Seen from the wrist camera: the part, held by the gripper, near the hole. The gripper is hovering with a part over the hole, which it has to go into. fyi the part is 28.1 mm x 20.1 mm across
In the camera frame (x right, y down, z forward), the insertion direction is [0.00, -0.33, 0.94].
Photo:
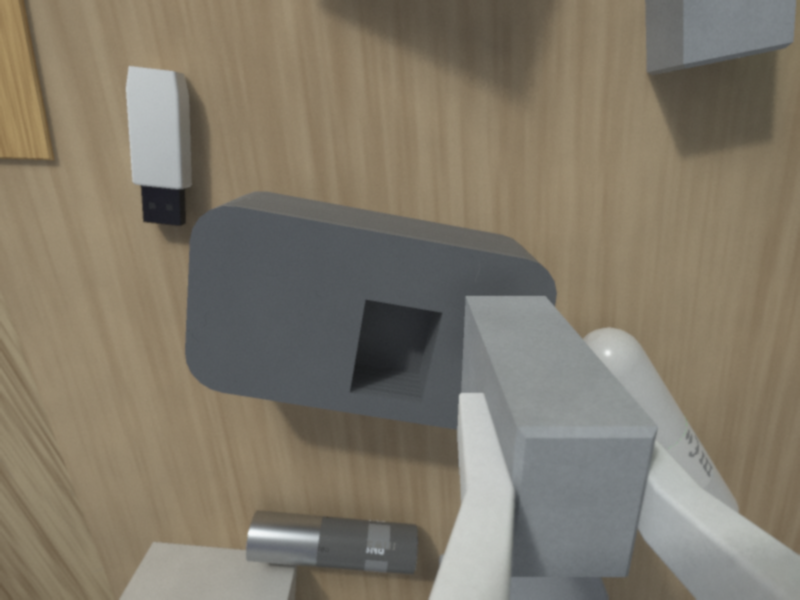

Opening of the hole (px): (394, 353)
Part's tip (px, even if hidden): (500, 344)
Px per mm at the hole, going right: 3.4
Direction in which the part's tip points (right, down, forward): [0.00, -0.33, 0.94]
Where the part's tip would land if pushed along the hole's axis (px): (493, 328)
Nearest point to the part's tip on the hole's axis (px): (394, 371)
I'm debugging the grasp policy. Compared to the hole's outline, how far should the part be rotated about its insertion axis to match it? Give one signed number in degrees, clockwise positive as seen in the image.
10°
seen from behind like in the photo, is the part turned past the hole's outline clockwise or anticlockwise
anticlockwise
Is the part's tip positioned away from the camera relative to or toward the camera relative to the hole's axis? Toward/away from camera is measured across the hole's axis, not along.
Toward
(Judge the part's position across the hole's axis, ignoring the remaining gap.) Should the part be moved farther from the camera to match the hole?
Yes
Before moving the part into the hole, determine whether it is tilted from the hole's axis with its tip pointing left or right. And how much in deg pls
0°
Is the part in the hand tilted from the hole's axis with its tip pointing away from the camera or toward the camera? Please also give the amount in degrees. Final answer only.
0°
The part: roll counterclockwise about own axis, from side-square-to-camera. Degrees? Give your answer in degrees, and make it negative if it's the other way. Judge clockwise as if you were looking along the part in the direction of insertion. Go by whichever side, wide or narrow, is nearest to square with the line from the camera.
-26
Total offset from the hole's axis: 29.2 mm
